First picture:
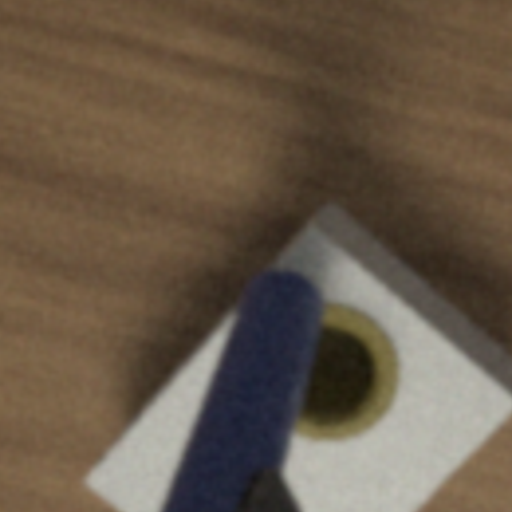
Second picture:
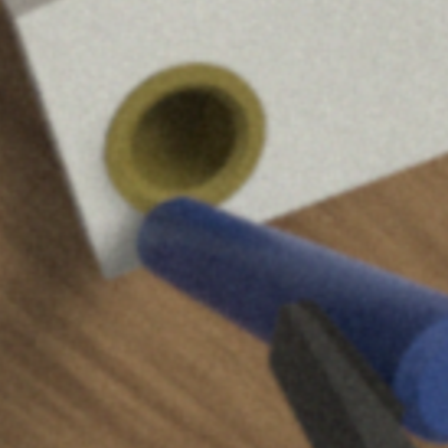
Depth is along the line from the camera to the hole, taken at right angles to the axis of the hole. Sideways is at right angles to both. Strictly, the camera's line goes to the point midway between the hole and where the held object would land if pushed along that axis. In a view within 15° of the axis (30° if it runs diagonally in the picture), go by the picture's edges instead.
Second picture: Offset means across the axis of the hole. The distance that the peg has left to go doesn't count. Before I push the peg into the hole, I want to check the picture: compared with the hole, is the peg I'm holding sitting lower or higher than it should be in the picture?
lower
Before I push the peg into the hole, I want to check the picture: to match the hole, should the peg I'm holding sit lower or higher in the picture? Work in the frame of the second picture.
higher
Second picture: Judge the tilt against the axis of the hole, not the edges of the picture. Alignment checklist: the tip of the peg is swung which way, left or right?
left
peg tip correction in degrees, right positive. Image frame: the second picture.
6.1
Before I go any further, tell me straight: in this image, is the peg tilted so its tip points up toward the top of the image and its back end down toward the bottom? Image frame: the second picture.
No
